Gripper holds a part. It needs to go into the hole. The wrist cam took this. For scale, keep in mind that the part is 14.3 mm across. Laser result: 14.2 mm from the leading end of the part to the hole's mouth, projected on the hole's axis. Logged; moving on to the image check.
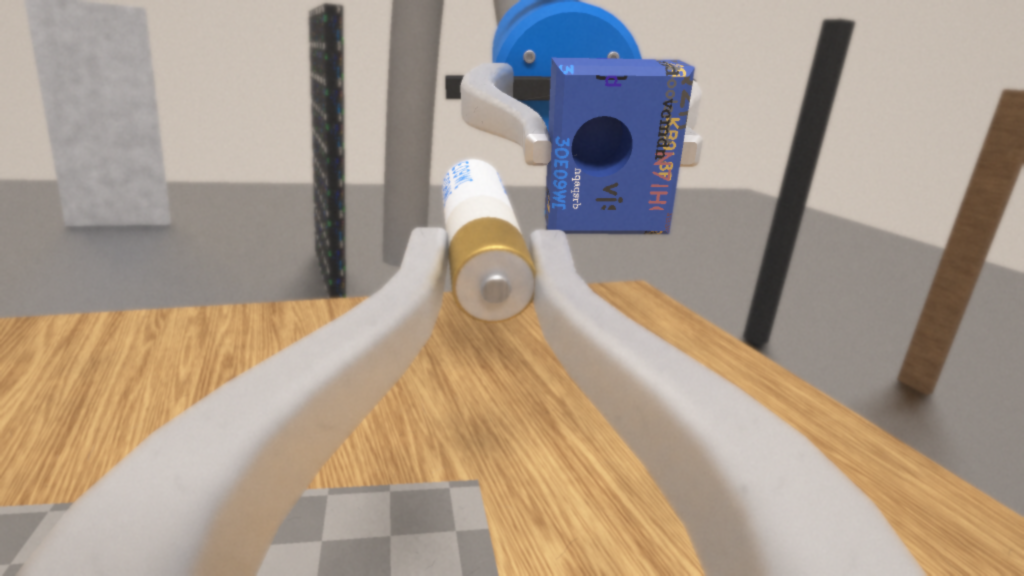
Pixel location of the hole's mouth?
[602, 147]

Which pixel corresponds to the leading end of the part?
[472, 188]

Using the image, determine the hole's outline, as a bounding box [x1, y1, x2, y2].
[571, 116, 632, 176]

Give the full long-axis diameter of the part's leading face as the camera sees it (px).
60 px

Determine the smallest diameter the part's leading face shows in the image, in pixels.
57 px

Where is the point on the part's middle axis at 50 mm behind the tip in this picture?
[495, 286]

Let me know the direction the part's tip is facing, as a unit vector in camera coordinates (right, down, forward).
[-0.13, -0.47, 0.87]

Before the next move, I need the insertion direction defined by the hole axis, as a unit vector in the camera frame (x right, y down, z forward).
[-0.03, -0.47, 0.88]

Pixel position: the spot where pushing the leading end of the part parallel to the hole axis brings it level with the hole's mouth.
[473, 170]

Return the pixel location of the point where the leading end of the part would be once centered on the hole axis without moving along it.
[612, 163]

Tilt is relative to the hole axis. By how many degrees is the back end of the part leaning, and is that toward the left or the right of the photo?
5.9°, toward the right.

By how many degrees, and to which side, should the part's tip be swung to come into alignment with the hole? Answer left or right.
5.9 degrees, right

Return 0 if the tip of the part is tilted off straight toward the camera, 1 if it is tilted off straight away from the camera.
0
